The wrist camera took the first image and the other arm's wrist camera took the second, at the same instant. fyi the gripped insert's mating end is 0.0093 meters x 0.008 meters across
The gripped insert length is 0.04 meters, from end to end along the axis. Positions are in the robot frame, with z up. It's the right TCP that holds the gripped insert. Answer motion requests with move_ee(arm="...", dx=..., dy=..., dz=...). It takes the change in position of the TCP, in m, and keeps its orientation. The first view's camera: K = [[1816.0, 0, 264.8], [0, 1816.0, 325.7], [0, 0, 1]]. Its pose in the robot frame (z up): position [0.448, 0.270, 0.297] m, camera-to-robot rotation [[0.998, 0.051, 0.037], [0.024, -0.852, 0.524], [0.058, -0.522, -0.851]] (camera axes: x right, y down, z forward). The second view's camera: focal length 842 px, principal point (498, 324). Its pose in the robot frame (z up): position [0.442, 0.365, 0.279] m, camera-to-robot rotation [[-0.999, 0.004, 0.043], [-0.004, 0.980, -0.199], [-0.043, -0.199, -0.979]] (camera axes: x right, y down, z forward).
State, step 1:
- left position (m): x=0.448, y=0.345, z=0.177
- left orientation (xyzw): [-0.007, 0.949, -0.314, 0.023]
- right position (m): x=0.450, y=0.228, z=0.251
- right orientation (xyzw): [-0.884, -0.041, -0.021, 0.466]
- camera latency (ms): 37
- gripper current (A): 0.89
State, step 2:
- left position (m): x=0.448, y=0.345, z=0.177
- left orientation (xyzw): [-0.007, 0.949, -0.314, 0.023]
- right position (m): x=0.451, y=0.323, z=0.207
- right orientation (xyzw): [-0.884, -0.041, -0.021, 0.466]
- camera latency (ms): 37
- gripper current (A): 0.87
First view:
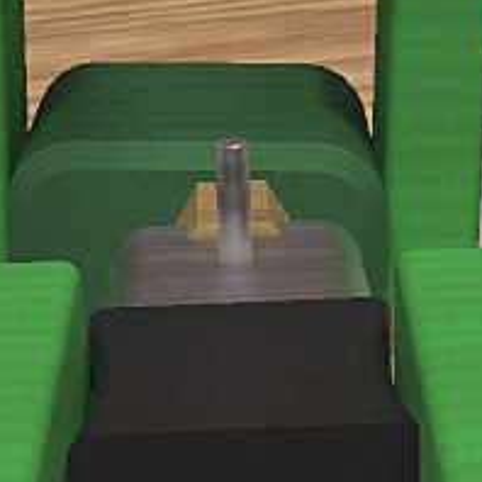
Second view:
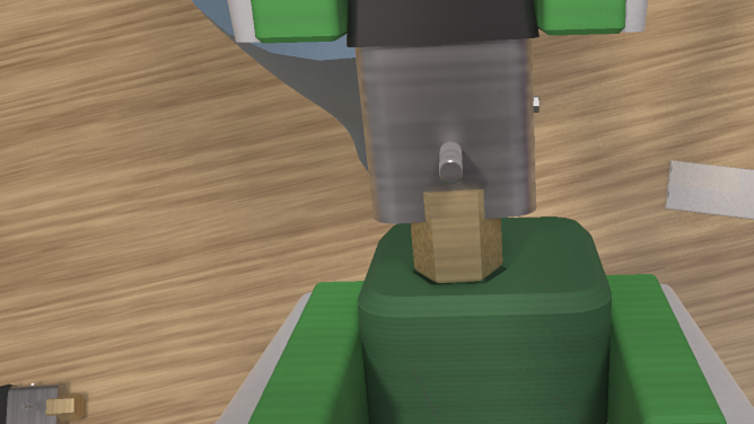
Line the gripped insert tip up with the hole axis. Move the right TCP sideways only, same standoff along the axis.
move_ee(arm="right", dx=0.000, dy=-0.002, dz=-0.003)
